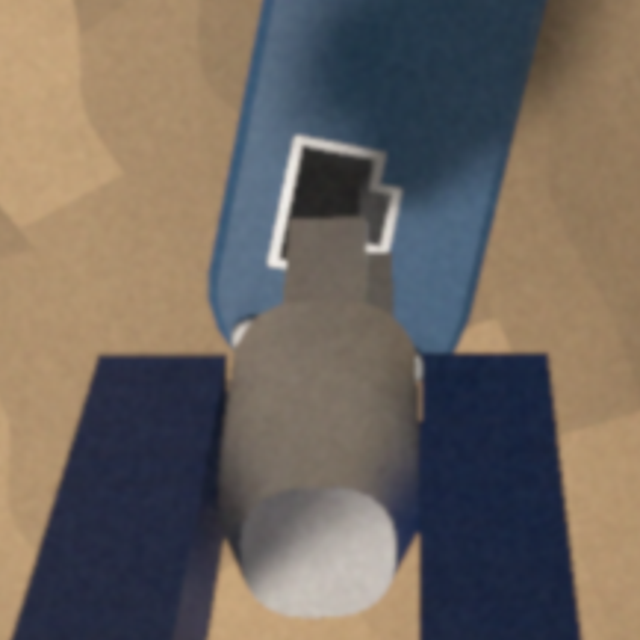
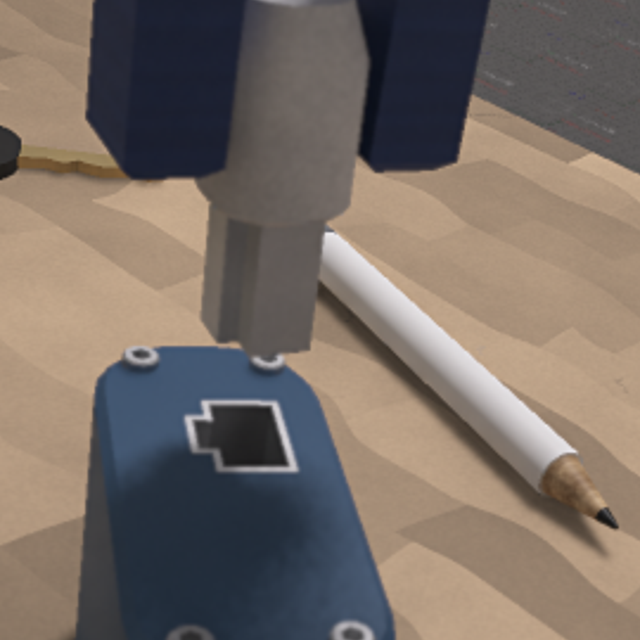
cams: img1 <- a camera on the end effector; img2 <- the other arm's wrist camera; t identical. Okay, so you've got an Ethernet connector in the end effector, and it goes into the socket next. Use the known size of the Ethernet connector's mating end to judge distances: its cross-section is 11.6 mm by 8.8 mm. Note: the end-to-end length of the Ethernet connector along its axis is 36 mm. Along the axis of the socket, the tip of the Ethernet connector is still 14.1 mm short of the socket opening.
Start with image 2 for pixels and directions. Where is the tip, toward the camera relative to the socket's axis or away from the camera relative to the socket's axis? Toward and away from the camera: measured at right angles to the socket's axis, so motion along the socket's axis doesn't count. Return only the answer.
toward
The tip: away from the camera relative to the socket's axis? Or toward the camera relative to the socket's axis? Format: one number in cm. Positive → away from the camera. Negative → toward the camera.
-0.12
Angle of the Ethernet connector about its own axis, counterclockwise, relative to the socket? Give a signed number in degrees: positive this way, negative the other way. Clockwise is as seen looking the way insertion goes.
12
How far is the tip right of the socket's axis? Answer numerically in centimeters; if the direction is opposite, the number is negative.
-0.05
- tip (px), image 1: (329, 277)
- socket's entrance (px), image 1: (326, 209)
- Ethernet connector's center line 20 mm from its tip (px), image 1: (323, 415)
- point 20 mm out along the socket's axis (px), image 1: (314, 323)
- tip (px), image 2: (258, 328)
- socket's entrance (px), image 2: (248, 435)
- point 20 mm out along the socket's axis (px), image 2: (271, 272)
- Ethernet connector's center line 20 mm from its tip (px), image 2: (277, 147)
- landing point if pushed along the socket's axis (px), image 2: (242, 440)
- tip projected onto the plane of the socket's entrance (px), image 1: (336, 200)
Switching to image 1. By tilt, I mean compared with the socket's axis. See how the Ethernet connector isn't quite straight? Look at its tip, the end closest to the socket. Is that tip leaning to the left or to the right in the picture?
Left
